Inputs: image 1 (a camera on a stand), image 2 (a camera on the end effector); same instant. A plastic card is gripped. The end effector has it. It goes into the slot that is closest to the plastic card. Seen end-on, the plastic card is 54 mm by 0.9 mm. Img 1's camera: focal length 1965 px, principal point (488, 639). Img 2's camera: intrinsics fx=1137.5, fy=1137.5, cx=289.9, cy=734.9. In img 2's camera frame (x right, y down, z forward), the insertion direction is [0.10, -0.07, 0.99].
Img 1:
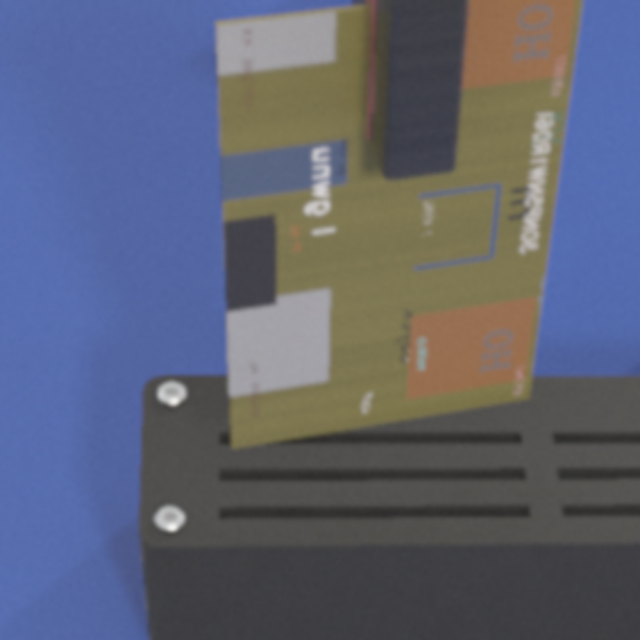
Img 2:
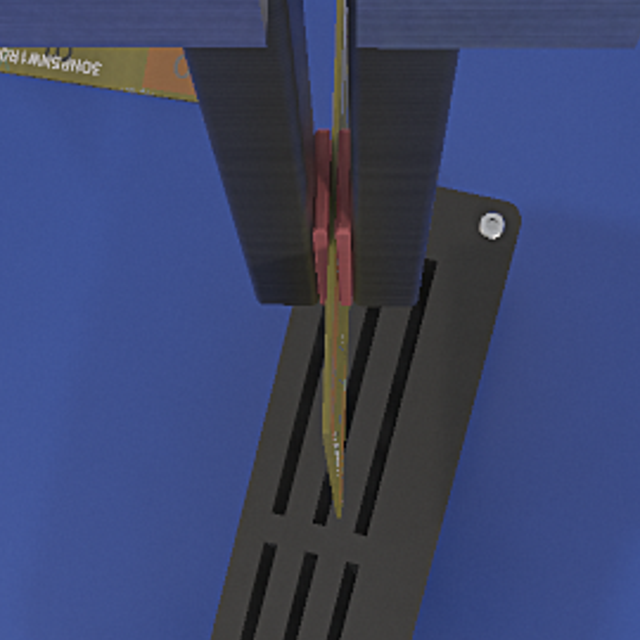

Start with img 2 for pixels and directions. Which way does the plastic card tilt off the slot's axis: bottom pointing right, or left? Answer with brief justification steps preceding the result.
Bottom at (344, 373)
50 mm back along its center line: (339, 290)
If it were straight, that would be at (326, 289)
The difference has a component of 13.7 px right
At about 6.89 px/mm, that's 13.7 / 6.89 = 2.0 mm
Its back end leans asin(2.0 / 50) = 2° that way, so its bottom points left
Final answer: Left

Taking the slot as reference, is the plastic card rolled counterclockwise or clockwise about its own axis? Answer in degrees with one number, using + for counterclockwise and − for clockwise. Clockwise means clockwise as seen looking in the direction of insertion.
+12

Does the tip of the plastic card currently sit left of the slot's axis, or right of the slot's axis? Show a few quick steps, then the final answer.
Bottom at (344, 373), slot at (353, 388)
Gap along the axis ≈ 15.4 mm
Pushed straight in, it lands at (348, 392)
Its miss has a component of 5.0 px left
Scale that way ≈ 4.95 px/mm
Offset = 5.0 / 4.95 = 1.0 mm
Final answer: Left
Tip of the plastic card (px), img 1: (382, 422)
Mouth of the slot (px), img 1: (373, 474)
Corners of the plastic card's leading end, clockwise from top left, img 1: (238, 444), (520, 396), (521, 400), (239, 448)
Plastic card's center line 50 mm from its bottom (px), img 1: (394, 199)
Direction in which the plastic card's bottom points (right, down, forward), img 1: [-0.08, 0.60, 0.79]
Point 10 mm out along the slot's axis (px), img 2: (351, 376)
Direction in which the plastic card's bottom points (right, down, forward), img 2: [0.06, -0.07, 1.00]
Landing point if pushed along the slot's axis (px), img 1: (378, 478)

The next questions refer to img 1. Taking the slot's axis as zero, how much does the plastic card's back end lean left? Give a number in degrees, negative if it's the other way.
+1
